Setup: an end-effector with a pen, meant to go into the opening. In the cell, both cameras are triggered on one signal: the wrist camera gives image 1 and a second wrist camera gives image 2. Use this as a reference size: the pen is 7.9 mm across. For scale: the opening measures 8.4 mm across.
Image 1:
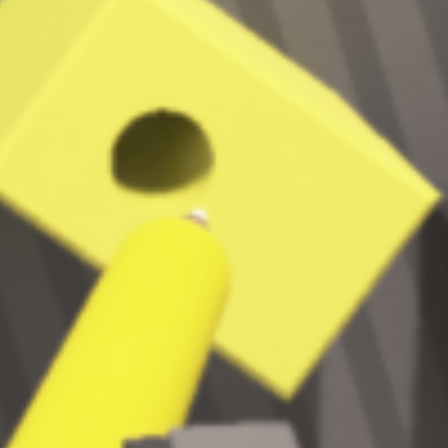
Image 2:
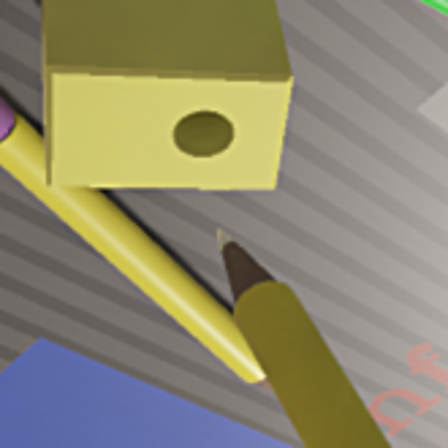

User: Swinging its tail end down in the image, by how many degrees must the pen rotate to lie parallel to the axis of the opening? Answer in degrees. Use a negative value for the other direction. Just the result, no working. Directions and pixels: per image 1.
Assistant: 0
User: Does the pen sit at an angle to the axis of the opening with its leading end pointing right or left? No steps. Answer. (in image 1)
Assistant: right
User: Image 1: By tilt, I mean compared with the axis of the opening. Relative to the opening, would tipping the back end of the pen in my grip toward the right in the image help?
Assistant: Yes
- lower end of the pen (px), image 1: [199, 216]
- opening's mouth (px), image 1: [161, 160]
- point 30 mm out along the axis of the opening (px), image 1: [225, 260]
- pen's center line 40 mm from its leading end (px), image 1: [121, 387]
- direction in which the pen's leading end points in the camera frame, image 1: [0.18, -0.11, 0.98]
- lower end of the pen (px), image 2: [219, 231]
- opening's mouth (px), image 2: [203, 134]
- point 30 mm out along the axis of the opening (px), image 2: [228, 295]
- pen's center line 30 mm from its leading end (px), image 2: [308, 381]
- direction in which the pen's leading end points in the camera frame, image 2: [-0.47, -0.58, 0.66]
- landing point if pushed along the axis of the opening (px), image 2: [204, 135]
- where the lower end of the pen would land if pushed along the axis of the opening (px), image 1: [161, 157]
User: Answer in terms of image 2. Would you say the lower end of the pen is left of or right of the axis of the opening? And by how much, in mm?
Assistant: right, 0.1 mm
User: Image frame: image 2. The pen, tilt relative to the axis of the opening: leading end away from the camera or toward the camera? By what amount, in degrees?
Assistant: away, 7°
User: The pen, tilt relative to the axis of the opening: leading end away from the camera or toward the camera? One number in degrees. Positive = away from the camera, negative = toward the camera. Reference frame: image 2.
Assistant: 7
